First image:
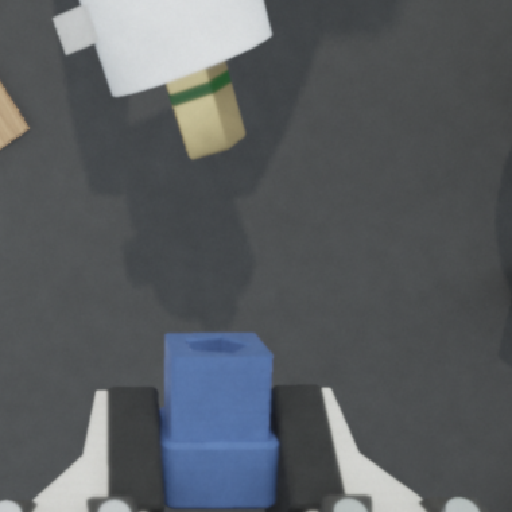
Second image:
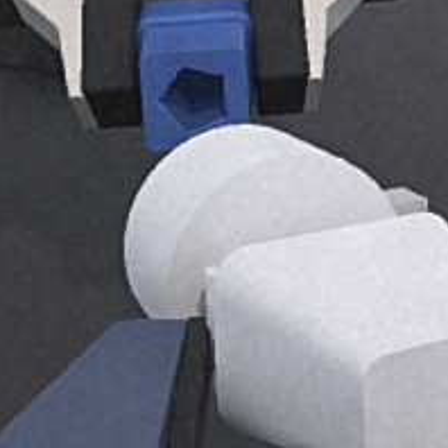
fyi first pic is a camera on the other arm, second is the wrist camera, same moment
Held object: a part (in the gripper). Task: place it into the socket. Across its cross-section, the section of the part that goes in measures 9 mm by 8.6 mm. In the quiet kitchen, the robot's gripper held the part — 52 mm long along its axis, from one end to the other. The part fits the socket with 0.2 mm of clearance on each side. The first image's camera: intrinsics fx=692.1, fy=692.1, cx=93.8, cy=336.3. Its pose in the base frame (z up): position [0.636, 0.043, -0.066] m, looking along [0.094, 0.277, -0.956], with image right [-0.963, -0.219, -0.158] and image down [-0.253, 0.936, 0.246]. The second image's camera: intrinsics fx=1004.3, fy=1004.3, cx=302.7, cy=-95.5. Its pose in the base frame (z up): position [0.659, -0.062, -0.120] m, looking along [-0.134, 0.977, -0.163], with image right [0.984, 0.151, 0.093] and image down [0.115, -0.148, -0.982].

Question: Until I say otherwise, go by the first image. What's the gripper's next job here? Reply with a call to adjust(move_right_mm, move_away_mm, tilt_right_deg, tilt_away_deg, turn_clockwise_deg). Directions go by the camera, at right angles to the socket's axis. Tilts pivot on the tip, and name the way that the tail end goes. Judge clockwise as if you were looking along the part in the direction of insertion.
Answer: adjust(1.0, -1.1, 18, 13, -3)

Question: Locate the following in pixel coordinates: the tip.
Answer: (214, 147)

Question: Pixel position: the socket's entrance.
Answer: (215, 344)

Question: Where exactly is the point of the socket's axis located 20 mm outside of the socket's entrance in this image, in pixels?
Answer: (219, 213)

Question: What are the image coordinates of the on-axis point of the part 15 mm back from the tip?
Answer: (183, 43)

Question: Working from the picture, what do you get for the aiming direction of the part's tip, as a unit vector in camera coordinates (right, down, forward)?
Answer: [0.35, 0.85, 0.38]

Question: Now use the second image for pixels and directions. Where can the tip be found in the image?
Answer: (198, 204)

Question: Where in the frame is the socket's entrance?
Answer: (195, 100)

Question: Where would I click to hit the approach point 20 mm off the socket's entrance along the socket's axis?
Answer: (192, 159)

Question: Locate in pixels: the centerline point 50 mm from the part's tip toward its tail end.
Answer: (433, 390)

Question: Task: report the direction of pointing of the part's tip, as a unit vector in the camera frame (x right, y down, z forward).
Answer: [-0.41, 0.03, 0.91]

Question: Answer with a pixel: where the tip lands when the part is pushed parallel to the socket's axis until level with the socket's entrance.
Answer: (201, 107)

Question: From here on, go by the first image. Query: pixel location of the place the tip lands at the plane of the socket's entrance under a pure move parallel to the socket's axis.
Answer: (209, 342)

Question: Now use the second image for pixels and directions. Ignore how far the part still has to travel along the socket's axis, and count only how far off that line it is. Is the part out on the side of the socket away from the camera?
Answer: Yes
